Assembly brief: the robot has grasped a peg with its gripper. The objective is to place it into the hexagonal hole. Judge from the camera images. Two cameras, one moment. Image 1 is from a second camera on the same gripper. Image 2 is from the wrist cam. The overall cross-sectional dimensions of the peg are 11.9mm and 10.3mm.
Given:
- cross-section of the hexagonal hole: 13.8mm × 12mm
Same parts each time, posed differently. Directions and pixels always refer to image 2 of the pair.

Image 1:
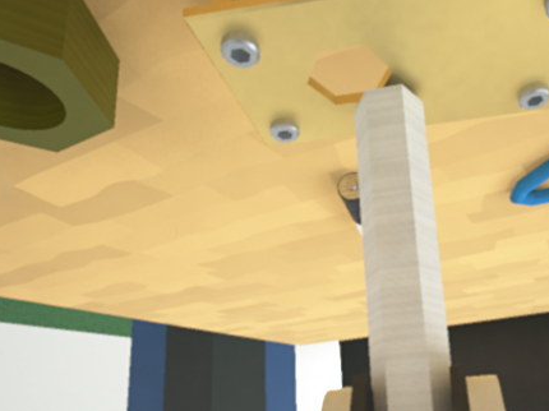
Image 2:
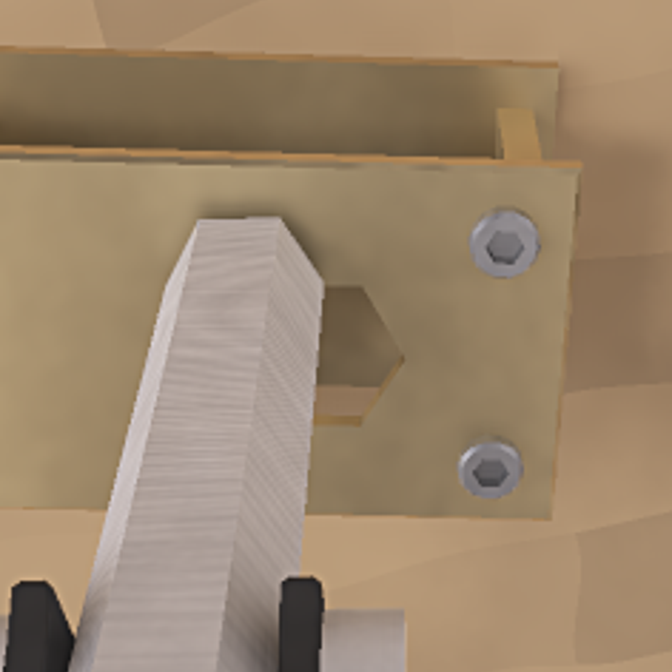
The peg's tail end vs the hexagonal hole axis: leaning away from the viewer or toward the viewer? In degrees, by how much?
0°
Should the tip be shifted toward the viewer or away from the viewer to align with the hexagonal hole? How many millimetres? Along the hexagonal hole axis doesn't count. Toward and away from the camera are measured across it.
Away, 6 mm
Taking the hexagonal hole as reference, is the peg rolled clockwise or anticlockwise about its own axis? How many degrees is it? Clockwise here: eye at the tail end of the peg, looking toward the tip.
Anticlockwise, 3°
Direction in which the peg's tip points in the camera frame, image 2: [-0.01, -0.58, 0.81]

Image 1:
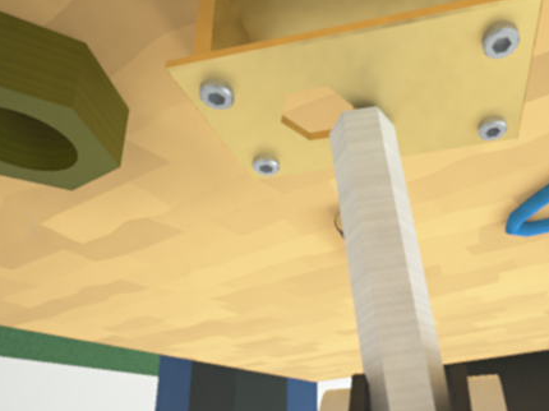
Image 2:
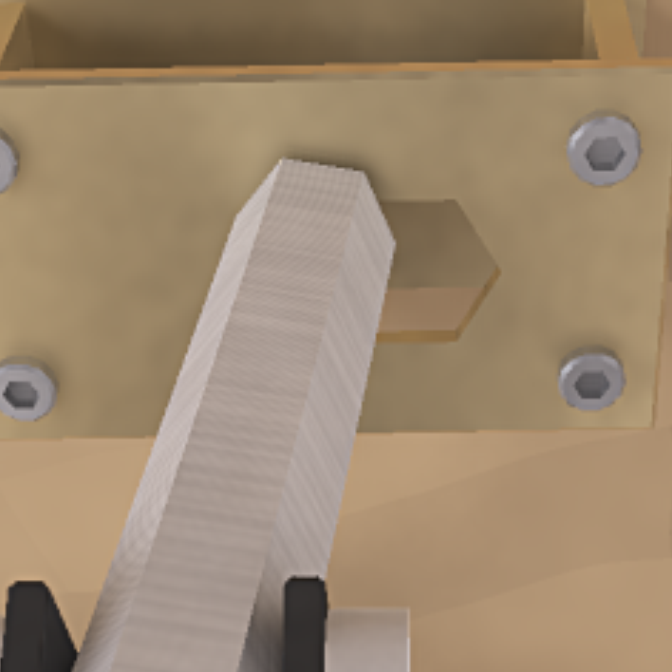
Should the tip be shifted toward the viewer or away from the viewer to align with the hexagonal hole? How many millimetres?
Away, 4 mm
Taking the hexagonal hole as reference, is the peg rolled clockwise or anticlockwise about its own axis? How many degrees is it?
Clockwise, 9°
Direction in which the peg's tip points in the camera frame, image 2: [0.09, -0.65, 0.75]
